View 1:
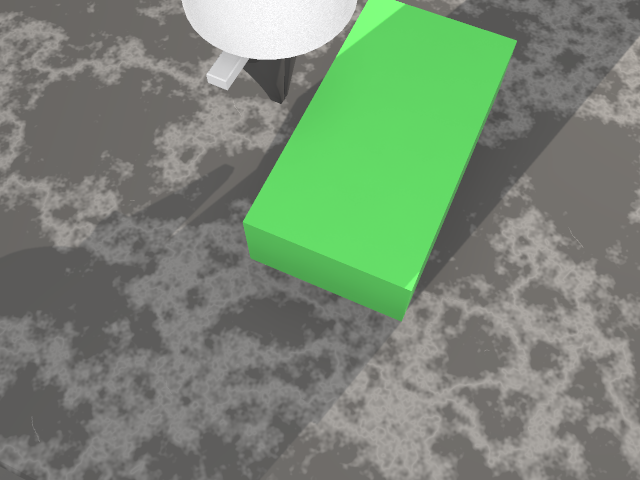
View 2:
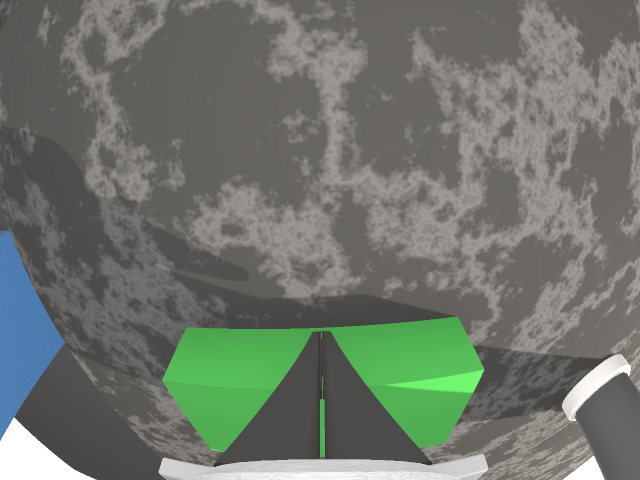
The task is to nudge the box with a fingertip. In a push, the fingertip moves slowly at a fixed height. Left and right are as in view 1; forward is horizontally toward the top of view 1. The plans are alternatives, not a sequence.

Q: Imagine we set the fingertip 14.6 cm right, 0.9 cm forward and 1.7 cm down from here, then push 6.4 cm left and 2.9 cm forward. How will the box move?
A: It slides, and turns counterclockwise by about 25° (seen from above).

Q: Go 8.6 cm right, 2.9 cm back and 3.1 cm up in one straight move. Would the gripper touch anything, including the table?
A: Yes.

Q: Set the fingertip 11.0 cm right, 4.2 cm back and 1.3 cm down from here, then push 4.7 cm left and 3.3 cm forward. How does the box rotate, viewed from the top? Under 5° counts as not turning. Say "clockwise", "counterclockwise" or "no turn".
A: counterclockwise

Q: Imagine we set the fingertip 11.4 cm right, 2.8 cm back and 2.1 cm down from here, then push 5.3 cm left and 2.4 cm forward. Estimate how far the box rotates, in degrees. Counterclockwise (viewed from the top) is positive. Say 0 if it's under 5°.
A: 18

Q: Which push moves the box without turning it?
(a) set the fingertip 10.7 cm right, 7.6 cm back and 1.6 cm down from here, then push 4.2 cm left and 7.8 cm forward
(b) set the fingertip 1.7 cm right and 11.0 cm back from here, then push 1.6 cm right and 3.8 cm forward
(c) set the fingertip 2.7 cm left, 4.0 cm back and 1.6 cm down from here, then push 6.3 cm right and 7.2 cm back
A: (b)

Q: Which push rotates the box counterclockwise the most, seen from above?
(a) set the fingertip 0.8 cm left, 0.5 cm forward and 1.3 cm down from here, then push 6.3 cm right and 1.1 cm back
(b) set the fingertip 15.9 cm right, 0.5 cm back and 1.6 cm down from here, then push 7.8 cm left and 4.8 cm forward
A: (b)

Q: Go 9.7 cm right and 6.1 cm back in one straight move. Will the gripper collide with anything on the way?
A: Yes.
